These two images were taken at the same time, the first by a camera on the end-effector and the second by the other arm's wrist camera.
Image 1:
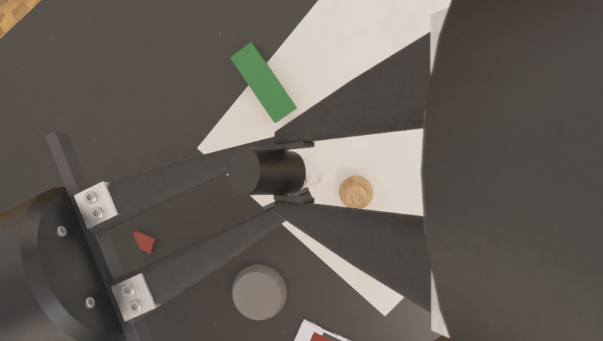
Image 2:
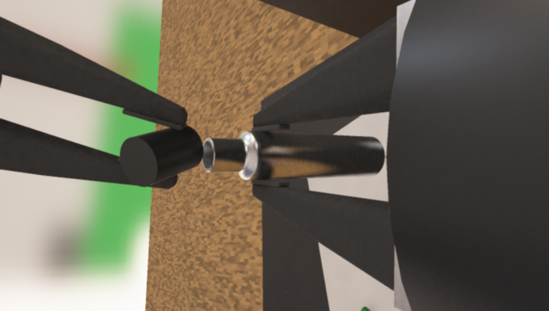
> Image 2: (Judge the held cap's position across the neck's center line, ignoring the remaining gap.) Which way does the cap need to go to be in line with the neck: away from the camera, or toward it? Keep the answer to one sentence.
It needs to go toward the camera.
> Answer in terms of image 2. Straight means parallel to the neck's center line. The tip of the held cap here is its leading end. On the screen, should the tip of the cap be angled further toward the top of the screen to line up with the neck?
No
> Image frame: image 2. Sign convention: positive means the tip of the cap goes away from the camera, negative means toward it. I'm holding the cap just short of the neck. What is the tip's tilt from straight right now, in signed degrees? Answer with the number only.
29.8
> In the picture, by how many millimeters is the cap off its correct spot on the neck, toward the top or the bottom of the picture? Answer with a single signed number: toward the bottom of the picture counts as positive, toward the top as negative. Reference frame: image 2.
-3 mm
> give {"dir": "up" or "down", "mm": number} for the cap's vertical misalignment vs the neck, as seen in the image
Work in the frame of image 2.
{"dir": "up", "mm": 3}
